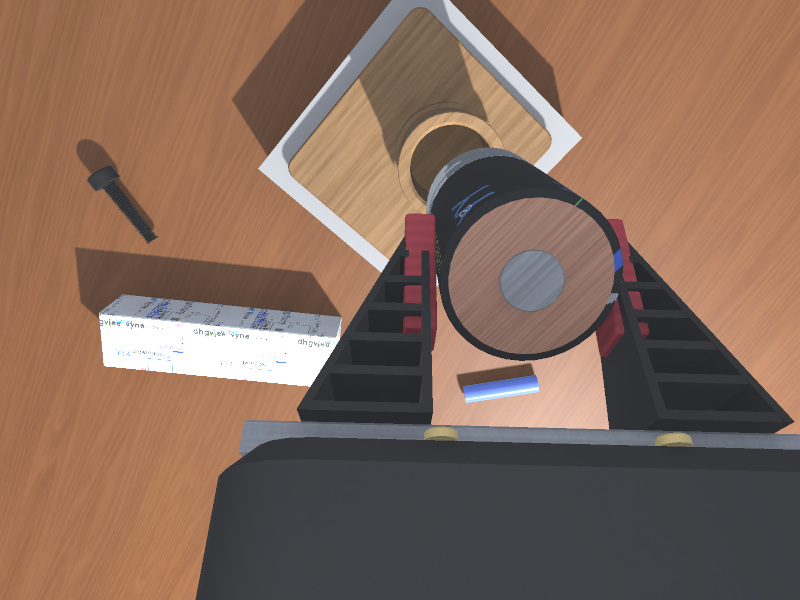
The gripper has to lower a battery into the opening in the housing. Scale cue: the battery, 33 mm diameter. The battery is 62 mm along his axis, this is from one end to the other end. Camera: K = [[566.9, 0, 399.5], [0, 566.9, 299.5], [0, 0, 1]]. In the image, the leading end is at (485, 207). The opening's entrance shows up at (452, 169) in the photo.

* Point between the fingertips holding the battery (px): (509, 231)
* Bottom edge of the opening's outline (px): (451, 211)
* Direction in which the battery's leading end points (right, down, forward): [0.01, -0.36, 0.93]
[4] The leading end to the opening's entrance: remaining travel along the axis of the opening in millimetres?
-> Hard to tell from nearly end-on: about 76 to 101 mm. A look from the side would settle it.
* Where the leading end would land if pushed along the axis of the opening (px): (458, 166)
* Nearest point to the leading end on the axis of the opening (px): (475, 211)
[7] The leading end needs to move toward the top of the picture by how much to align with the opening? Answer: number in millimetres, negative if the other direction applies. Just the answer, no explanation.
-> -1.1
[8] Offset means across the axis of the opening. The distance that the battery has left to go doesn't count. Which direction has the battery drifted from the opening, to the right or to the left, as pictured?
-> It has drifted to the right.
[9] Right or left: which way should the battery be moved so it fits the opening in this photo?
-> left
